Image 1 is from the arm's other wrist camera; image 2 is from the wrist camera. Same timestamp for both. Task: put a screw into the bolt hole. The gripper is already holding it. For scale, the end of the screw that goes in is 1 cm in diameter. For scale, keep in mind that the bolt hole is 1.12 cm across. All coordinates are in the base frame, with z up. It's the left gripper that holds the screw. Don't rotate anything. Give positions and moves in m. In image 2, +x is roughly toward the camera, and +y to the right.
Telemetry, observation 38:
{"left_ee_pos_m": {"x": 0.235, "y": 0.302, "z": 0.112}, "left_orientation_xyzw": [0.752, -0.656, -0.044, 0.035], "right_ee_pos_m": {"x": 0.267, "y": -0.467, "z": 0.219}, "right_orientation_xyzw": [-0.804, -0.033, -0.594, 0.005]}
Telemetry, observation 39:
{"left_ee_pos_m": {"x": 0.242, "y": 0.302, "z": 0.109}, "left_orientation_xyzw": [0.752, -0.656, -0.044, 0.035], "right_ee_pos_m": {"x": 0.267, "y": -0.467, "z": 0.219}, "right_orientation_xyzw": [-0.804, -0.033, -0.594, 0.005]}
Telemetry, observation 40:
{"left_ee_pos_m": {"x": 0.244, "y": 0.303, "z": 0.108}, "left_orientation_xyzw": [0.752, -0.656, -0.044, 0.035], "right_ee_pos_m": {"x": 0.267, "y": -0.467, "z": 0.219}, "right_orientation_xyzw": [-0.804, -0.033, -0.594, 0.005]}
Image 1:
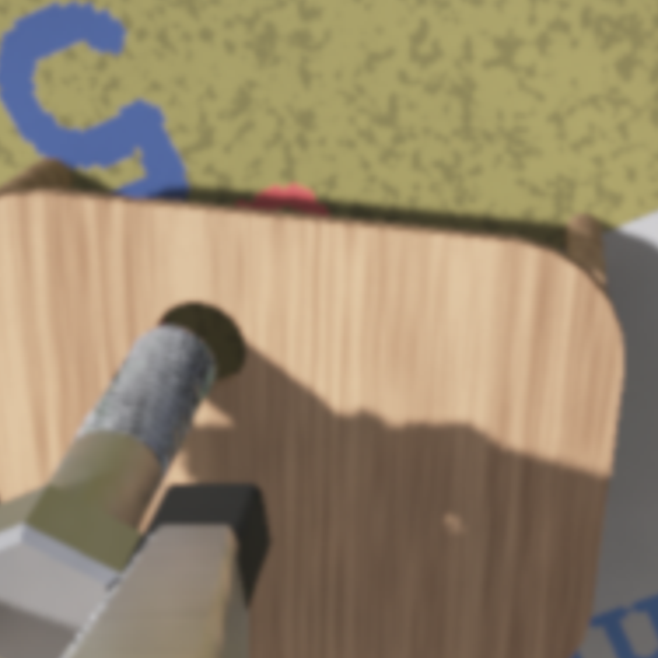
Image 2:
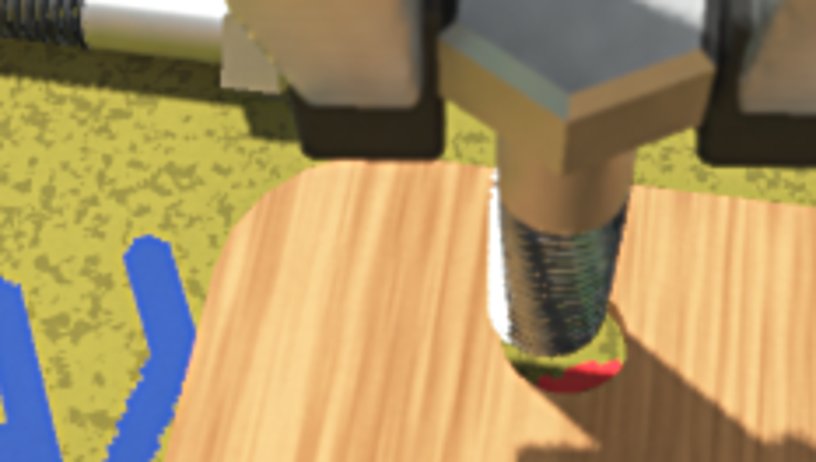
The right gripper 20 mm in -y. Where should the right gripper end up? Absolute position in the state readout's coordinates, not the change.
{"x": 0.267, "y": -0.487, "z": 0.219}
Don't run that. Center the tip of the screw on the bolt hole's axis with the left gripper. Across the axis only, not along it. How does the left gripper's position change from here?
{"x": 0.000, "y": 0.002, "z": 0.000}
